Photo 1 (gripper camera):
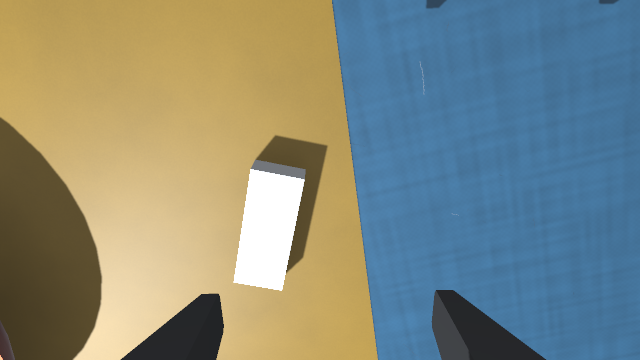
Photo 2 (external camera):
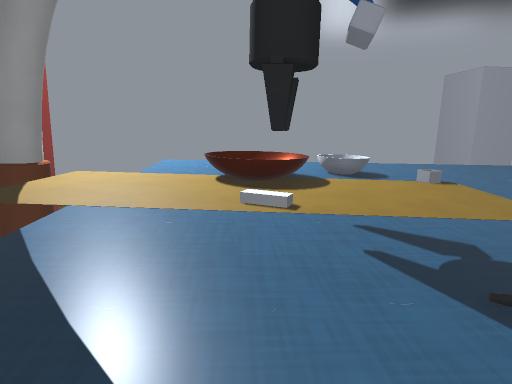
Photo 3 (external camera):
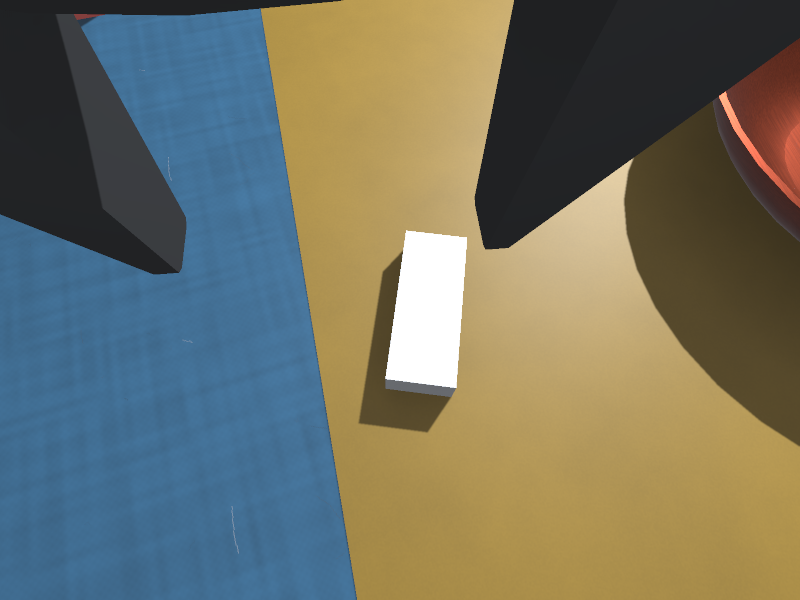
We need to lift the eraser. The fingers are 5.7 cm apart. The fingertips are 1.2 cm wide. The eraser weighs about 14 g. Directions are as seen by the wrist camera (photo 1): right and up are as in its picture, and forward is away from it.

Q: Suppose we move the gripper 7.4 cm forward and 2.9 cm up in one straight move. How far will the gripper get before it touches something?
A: About 7.4 cm

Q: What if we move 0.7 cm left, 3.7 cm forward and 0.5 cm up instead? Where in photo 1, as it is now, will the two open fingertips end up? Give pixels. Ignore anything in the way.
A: [228, 262] and [384, 260]

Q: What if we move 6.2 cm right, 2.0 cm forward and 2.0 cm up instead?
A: [431, 228] and [611, 225]

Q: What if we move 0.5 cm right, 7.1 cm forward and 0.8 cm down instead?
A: [271, 276] and [398, 274]

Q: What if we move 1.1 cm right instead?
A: [264, 310] and [475, 307]
